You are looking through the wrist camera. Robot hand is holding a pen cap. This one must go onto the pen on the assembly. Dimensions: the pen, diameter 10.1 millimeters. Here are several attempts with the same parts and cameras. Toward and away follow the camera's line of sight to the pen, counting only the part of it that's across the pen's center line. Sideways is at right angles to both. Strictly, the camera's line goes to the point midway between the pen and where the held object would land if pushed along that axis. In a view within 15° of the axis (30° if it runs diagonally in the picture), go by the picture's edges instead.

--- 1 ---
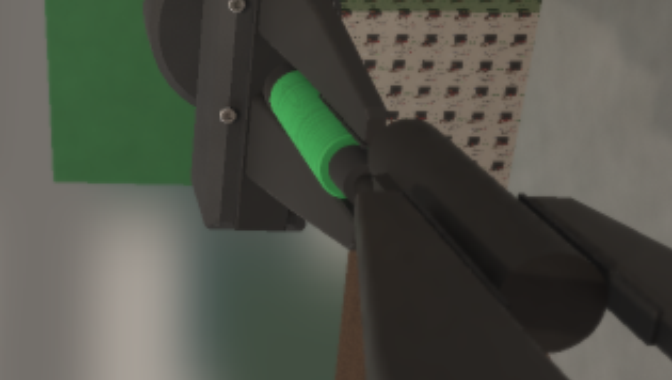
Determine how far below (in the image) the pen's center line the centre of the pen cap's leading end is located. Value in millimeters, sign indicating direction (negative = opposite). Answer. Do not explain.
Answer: -12
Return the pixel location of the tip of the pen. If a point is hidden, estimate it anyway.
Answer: (376, 198)
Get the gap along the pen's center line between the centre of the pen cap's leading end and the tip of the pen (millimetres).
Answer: 10

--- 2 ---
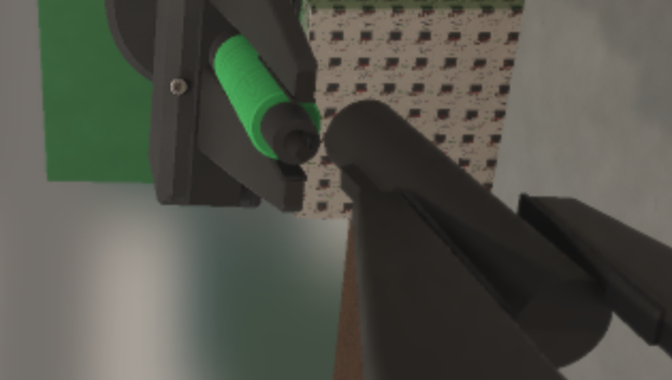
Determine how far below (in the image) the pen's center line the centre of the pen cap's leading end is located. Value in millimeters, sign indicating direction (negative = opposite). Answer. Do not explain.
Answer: -5
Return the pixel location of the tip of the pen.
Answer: (304, 154)
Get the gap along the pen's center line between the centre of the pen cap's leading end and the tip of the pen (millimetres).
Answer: 5

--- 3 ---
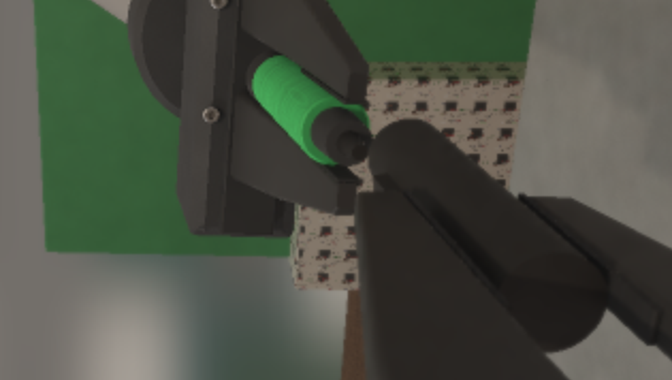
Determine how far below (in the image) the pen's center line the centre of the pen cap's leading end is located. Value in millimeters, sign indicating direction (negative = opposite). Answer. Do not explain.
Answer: -1
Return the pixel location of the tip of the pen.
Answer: (359, 152)
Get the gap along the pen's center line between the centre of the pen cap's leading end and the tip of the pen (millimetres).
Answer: 7

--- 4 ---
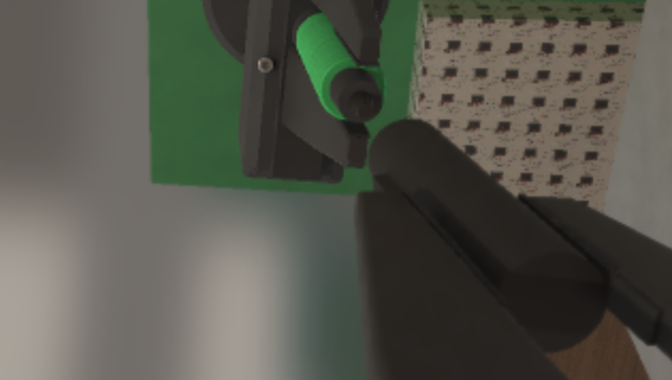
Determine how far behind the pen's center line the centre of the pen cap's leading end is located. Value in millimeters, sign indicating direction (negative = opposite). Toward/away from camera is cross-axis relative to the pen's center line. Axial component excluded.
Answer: 3
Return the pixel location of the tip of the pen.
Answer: (365, 111)
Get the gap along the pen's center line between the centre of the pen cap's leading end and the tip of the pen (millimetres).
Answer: 25
